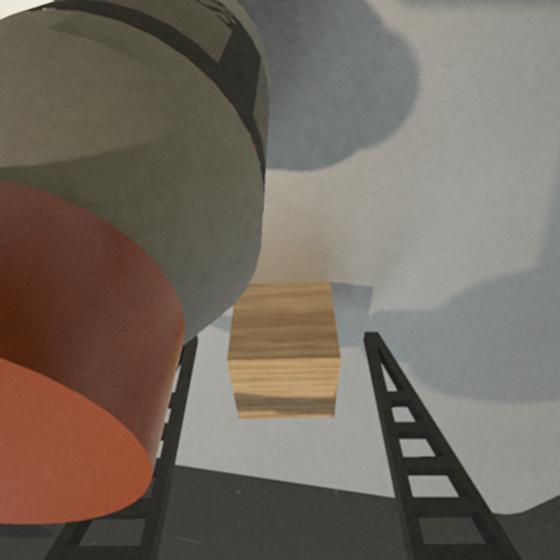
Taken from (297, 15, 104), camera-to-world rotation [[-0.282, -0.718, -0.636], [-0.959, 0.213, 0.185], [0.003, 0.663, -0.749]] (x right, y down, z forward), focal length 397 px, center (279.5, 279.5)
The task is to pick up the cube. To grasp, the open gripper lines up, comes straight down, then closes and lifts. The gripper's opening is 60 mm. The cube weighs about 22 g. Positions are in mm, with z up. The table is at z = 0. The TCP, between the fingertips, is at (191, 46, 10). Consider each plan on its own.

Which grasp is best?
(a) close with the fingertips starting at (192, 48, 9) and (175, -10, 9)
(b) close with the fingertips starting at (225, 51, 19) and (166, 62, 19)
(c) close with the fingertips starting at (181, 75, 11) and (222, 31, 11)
(b)

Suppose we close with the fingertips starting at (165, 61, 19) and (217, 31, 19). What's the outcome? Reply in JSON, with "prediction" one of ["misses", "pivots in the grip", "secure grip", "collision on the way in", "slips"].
{"prediction": "secure grip"}

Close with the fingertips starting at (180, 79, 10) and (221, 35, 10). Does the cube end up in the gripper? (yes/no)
no

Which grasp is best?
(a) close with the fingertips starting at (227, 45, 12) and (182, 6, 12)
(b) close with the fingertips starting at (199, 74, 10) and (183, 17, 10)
(b)

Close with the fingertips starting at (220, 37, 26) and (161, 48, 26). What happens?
It's held firmly, and lifts cleanly.

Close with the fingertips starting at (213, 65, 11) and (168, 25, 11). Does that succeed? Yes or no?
Yes

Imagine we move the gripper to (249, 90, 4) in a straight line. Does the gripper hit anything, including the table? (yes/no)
yes

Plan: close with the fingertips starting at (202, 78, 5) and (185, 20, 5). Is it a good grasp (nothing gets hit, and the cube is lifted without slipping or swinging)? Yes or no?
Yes
